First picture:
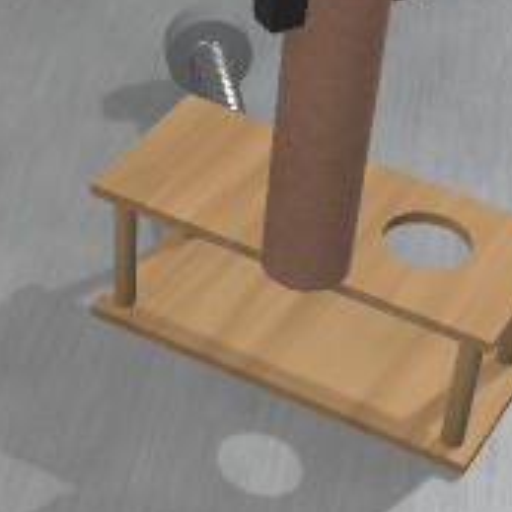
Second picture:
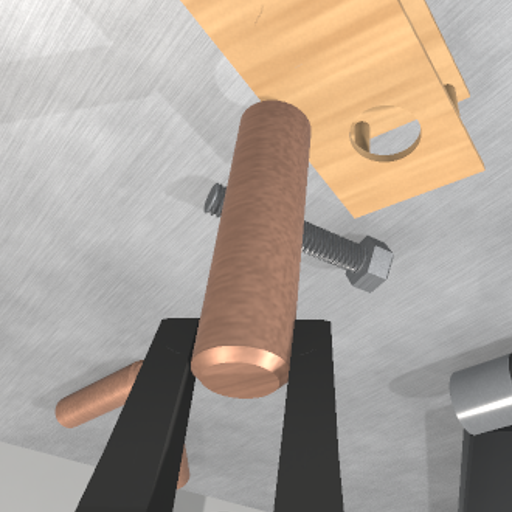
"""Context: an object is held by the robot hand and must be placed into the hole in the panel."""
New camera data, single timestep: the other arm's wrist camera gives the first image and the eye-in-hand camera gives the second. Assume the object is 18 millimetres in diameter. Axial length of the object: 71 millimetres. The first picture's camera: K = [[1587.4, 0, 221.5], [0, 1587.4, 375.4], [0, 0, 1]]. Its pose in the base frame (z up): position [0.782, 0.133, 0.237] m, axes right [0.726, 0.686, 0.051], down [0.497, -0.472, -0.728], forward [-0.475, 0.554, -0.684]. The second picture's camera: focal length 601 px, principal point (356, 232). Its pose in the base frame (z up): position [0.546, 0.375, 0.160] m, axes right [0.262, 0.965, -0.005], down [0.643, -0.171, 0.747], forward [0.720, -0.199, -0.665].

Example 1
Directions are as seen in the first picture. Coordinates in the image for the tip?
(304, 269)
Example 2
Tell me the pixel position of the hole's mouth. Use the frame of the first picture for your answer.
(426, 239)
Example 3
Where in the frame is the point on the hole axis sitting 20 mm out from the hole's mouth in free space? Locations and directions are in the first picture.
(441, 159)
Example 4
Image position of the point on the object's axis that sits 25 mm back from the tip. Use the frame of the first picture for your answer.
(317, 167)
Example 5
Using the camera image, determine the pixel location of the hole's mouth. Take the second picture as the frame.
(385, 134)
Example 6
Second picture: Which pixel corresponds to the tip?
(276, 124)
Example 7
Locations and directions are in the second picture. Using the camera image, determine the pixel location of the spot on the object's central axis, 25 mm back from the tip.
(266, 194)
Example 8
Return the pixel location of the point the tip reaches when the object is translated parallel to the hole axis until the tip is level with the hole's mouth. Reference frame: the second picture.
(276, 123)
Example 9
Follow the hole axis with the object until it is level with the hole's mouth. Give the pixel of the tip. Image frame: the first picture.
(304, 270)
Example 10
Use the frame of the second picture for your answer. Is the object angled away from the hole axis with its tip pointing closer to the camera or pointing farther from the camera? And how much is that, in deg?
1.0° closer
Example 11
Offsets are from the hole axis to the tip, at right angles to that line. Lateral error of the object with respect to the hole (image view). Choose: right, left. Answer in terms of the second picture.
Left
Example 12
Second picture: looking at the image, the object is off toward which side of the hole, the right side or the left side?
the left side
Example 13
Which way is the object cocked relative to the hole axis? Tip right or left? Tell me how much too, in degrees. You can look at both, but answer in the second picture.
0.2° left
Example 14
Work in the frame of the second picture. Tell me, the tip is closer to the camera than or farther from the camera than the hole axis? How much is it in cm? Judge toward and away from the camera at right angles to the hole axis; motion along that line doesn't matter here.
0.16 cm closer
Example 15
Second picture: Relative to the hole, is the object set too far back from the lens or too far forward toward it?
Too far forward toward the lens, 1.6 mm.
